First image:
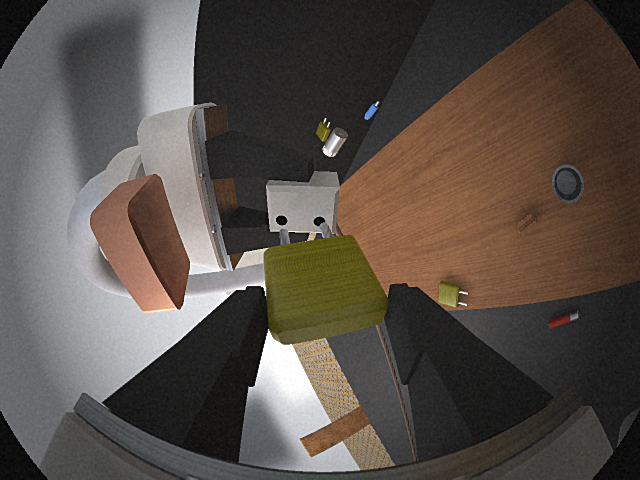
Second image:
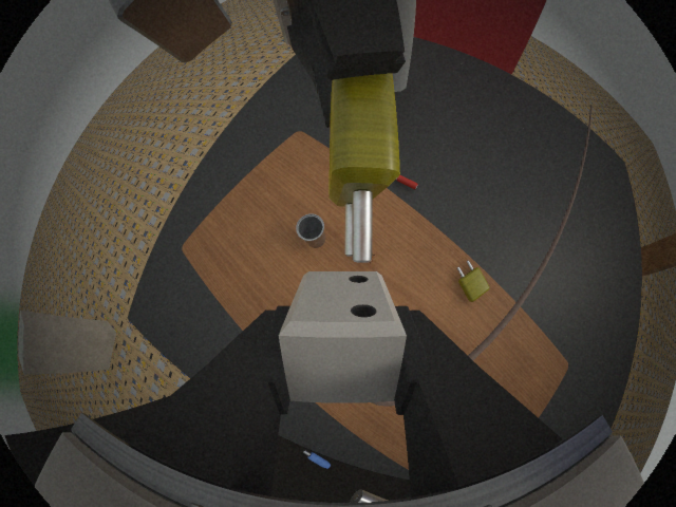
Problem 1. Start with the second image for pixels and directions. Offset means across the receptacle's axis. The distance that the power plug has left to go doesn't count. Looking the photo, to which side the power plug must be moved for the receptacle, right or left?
Right
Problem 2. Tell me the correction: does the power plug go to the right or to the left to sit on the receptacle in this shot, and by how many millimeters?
To the right, 1 millimeter
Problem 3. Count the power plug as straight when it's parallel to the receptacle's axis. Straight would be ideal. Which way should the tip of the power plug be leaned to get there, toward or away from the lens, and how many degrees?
Away from the lens, 13°
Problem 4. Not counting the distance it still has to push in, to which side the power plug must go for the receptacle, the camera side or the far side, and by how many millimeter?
To the camera side, 2 mm.
